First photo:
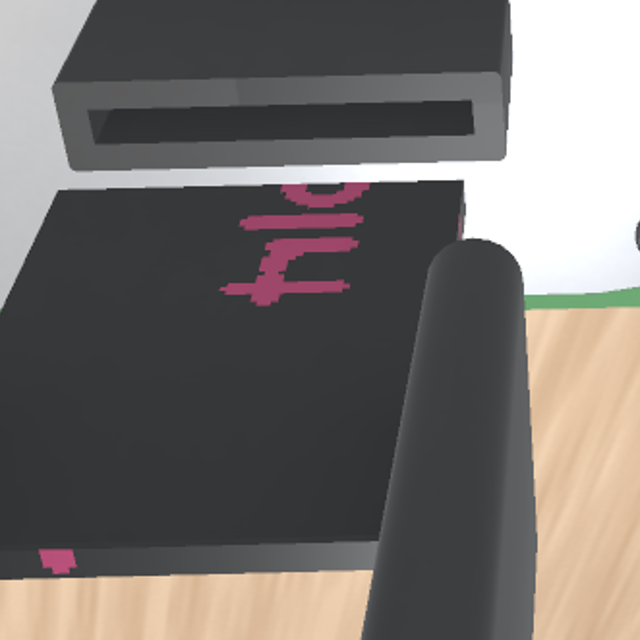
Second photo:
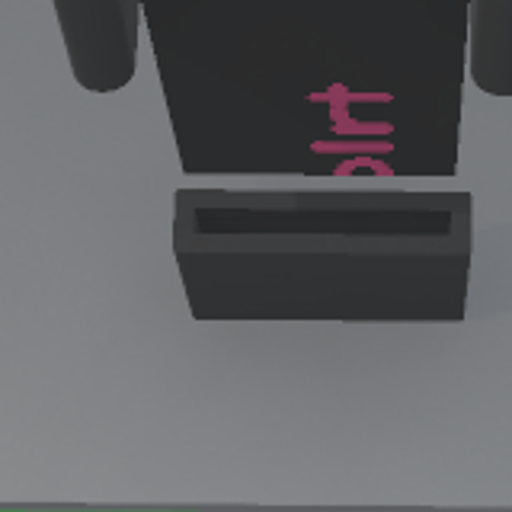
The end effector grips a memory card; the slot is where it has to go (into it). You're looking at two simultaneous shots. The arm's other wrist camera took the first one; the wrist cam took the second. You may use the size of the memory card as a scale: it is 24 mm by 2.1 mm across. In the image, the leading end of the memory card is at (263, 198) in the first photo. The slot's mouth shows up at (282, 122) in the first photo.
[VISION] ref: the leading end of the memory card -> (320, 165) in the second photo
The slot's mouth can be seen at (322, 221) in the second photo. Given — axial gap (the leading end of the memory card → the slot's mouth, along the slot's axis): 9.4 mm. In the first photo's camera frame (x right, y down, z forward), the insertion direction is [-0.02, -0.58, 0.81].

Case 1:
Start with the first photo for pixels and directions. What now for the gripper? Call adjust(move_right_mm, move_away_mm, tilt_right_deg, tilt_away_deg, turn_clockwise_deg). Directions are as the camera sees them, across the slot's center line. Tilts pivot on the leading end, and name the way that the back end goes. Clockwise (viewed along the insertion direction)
adjust(-0.2, 0.1, 0, 0, 0)
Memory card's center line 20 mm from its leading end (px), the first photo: (205, 400)
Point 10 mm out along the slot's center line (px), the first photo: (259, 204)
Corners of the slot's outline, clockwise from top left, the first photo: (87, 109), (472, 100), (474, 135), (94, 144)
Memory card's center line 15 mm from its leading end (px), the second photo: (311, 55)
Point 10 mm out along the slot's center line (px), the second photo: (317, 161)
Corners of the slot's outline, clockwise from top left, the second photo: (194, 208), (451, 210), (451, 235), (193, 233)
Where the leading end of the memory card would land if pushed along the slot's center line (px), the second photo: (324, 221)
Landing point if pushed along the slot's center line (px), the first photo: (285, 122)
